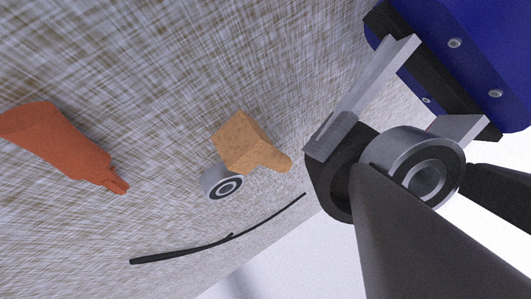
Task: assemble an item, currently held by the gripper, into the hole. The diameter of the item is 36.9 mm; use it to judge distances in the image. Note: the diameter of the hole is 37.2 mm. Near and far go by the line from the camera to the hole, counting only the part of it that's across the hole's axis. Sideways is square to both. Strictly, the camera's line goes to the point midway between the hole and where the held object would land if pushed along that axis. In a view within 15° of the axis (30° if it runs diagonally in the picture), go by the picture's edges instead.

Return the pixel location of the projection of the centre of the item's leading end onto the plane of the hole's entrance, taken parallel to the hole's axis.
[388, 160]

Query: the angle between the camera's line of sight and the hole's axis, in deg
40°

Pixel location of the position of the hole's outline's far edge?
[387, 207]

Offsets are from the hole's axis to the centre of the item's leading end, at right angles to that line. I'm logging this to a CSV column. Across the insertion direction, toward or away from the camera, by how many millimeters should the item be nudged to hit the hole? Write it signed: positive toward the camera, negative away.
-4.4

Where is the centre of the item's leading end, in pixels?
[393, 164]

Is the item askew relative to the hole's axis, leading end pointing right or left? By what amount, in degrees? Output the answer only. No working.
left, 7°

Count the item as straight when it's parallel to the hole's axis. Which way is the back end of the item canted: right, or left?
It's canted right.

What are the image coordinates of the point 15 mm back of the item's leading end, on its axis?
[420, 180]

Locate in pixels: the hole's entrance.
[366, 186]

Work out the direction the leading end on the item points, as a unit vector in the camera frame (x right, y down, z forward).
[-0.17, -0.38, 0.91]

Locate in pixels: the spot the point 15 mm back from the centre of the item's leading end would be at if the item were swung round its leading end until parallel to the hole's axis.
[414, 181]

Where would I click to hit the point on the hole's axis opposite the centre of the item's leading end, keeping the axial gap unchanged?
[370, 191]
